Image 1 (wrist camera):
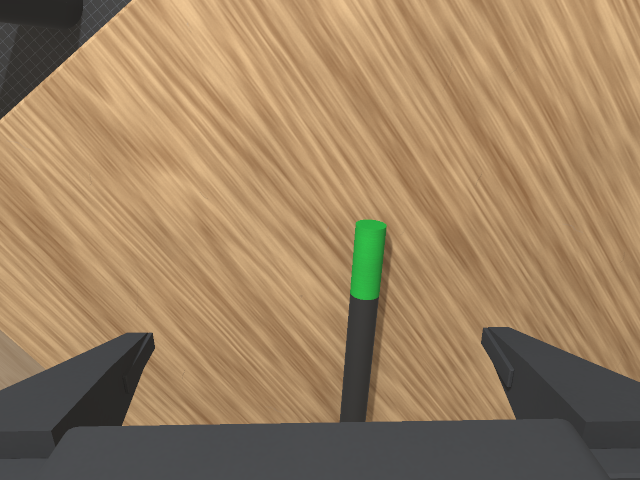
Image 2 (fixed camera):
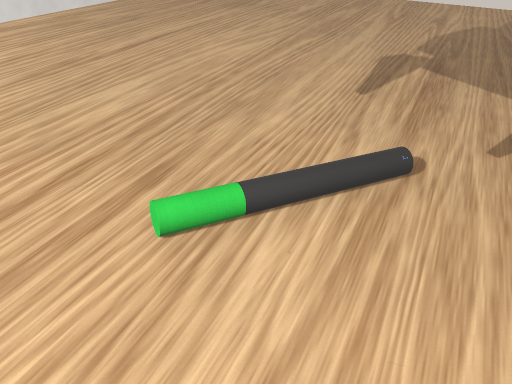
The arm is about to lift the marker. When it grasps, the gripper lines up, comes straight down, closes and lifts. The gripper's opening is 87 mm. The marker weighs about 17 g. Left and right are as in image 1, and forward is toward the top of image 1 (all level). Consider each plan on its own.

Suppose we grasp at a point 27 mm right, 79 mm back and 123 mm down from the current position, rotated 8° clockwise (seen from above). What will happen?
It's held firmly, and lifts cleanly.

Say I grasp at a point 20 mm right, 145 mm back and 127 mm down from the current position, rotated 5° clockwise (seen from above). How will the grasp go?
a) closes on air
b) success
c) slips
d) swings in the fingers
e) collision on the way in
b

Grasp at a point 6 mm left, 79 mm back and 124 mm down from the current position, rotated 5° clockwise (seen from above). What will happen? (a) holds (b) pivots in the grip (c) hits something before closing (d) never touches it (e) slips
a

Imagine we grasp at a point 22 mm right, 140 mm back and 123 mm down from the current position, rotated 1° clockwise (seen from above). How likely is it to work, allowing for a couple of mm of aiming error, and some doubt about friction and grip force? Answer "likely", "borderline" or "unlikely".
likely

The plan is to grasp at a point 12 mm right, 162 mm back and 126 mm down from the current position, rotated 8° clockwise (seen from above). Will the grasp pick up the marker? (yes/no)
no

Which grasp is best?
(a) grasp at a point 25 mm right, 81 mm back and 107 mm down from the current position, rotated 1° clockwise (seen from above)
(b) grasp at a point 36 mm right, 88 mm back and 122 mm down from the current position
(b)

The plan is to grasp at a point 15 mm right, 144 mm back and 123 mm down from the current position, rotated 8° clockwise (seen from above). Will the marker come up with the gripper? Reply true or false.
true

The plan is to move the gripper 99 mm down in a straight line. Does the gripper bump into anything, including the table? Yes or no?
No
